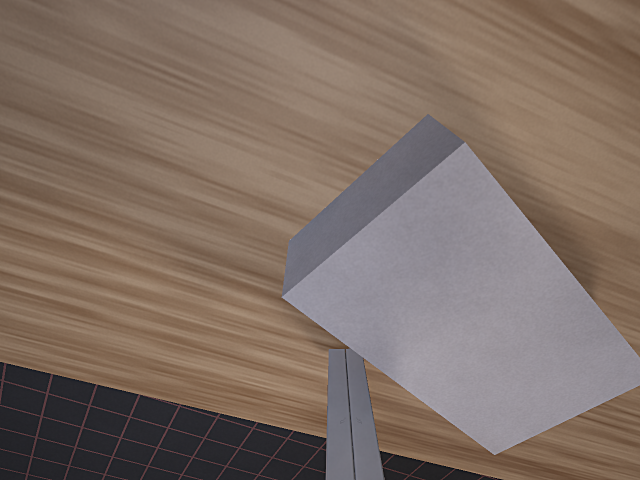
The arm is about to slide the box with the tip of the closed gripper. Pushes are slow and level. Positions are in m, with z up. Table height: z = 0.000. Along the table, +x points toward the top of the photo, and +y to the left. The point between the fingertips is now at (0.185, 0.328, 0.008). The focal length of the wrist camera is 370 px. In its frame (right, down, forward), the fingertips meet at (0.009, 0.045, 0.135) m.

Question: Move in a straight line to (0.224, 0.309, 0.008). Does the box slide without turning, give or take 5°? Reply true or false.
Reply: false

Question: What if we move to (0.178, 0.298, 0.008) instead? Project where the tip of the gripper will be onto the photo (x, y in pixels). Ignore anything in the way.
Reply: (423, 375)

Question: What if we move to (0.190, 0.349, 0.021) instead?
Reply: (282, 385)

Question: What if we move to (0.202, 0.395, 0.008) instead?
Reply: (147, 330)
